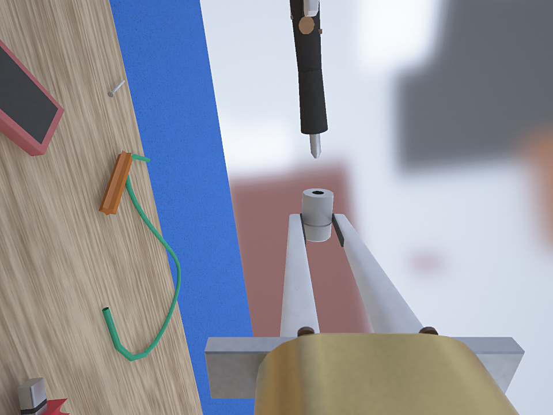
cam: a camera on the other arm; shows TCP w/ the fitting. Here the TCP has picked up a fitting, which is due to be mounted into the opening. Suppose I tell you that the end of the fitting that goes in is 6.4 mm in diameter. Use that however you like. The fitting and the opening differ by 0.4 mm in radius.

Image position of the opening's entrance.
(318, 192)
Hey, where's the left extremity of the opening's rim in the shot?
(312, 192)
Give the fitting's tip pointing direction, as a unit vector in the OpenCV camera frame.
[0.14, 0.85, 0.51]
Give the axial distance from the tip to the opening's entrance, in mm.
21 mm
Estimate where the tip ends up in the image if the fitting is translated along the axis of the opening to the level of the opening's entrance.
(314, 190)
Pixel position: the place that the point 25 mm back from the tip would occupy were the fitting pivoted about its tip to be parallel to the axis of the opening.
(318, 116)
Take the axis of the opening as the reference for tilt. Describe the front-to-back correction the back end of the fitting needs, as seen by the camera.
Leaning away from the camera
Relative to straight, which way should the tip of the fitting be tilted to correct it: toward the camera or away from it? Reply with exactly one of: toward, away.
toward
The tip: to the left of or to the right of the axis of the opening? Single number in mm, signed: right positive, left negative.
-2
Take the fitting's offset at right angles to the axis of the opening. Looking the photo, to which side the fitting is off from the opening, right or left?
Left
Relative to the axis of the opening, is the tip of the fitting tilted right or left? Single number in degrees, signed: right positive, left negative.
6.5
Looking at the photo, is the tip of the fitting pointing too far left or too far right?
It's pointing too far right.
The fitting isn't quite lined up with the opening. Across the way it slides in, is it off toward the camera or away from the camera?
away
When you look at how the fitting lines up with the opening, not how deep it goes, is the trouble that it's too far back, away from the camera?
Yes
